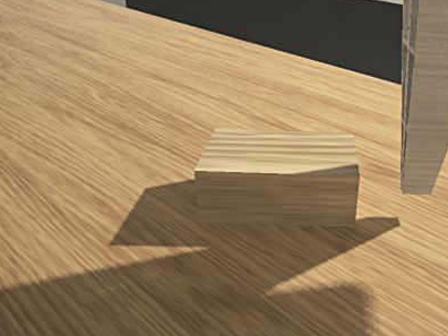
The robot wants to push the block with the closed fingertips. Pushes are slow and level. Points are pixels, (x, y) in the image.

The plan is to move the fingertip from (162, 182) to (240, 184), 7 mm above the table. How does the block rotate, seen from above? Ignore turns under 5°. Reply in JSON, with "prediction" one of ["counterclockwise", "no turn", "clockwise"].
{"prediction": "no turn"}
